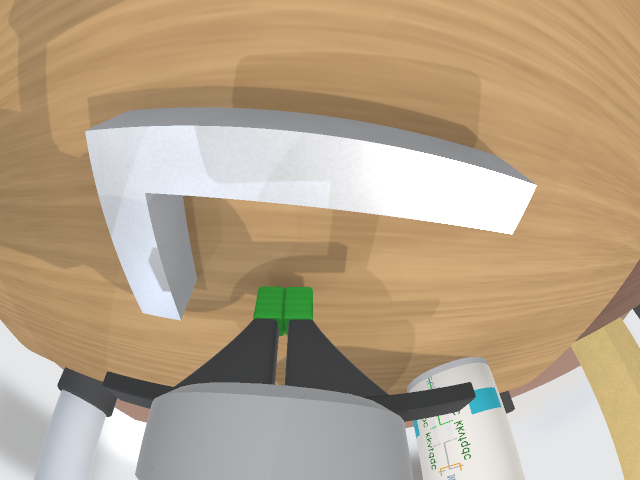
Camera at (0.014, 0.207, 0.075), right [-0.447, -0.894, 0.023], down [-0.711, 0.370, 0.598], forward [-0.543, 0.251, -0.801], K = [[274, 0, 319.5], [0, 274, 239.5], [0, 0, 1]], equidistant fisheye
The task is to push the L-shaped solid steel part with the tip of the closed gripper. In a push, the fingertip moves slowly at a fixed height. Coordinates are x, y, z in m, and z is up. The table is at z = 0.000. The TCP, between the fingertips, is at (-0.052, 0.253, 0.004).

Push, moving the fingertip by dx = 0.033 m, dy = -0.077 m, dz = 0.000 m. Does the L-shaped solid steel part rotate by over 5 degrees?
Yes
